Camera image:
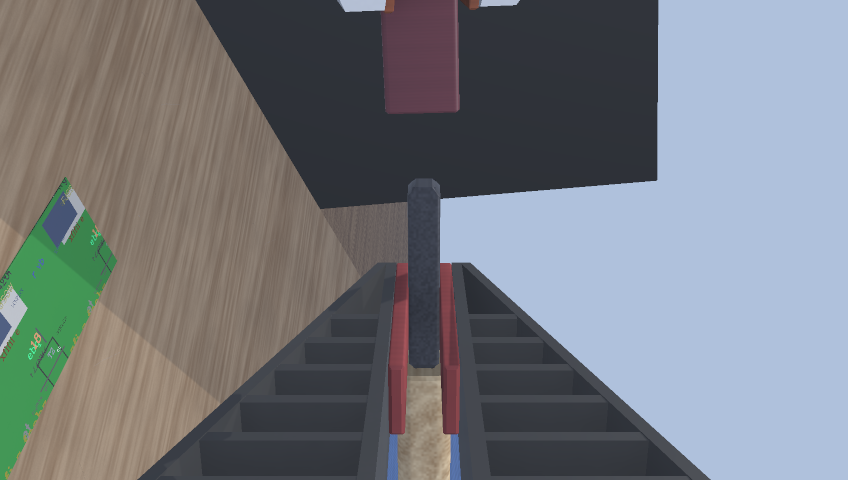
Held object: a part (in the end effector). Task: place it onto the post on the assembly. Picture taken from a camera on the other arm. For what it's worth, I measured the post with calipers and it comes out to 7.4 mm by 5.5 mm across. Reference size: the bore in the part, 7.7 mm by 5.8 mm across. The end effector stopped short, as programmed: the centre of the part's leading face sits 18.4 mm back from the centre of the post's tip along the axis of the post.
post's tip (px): [424, 182]
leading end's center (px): [423, 103]
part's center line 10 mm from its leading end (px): [420, 29]
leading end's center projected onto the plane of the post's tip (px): [423, 227]

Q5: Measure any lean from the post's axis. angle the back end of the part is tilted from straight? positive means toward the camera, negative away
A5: +1.6°

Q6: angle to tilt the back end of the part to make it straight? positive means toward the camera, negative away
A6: -1.6°

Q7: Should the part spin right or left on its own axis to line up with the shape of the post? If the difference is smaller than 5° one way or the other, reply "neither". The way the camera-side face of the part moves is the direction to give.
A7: neither

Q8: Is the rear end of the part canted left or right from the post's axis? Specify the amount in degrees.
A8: left, 1.7°

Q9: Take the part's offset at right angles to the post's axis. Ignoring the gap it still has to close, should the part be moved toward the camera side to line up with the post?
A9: No

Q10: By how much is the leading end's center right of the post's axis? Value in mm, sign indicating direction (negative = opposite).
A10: -0.1
